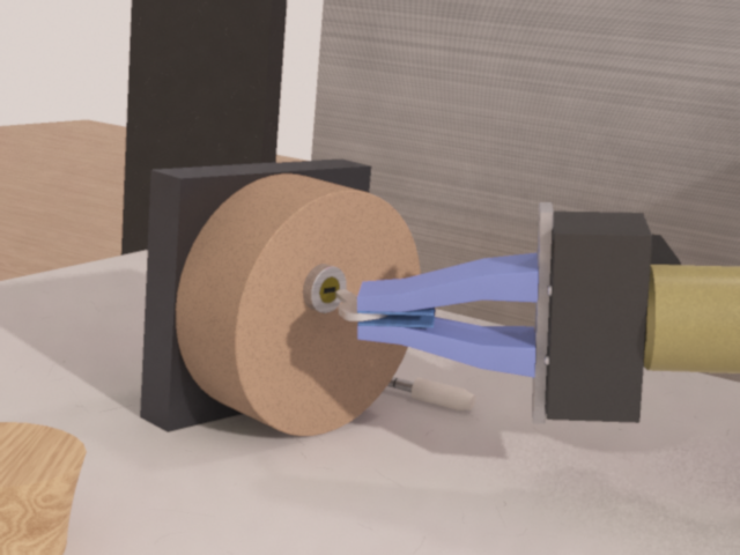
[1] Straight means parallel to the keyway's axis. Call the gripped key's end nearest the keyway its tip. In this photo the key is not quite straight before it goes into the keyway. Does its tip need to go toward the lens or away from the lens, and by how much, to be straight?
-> Toward the lens, 26°
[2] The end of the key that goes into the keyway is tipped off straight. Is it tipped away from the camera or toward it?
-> away
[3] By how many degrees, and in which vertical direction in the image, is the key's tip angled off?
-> 8° up
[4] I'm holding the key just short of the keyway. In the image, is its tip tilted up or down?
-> Up
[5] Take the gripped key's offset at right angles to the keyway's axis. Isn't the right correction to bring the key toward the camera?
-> Yes
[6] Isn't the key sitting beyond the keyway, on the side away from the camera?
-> Yes
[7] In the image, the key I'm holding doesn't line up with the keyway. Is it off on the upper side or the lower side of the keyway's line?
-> upper
